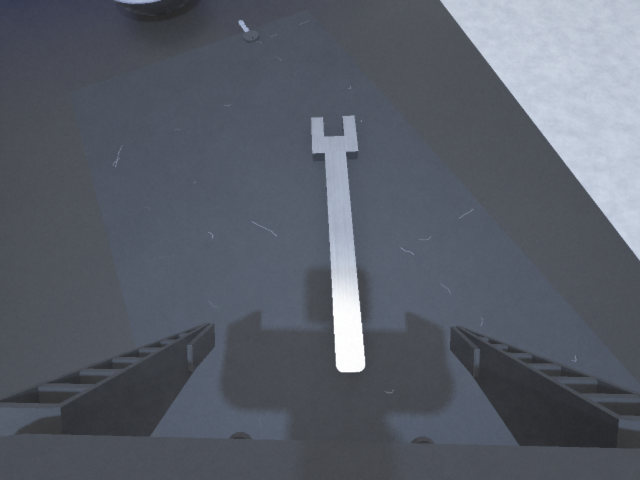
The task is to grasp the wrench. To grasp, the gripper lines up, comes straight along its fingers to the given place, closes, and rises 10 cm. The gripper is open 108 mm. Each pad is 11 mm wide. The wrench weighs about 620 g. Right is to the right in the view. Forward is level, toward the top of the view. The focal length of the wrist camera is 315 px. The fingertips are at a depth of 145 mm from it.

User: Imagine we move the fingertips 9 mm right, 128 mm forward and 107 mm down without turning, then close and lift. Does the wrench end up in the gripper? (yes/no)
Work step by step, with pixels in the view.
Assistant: Open fingertips: (281, 212) and (396, 212)
Their height above the table: 10 mm
Way in: clear.
The fingers overlap it by 6 mm from their tips.
Width at the pads: 21 mm
Once gripped, the pads press on it about 5° from head-on.
Weight: about 620 g
Center of mass: (339, 212)
The pads can hold that.
Answer: yes

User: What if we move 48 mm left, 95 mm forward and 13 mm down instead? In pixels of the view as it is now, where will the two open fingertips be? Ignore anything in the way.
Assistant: (168, 184) and (338, 183)

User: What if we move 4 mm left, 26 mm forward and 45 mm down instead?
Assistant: (237, 302) and (410, 303)

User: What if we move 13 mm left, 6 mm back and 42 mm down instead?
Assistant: (215, 356) and (403, 359)

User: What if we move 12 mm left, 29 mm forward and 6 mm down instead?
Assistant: (203, 279) and (411, 280)
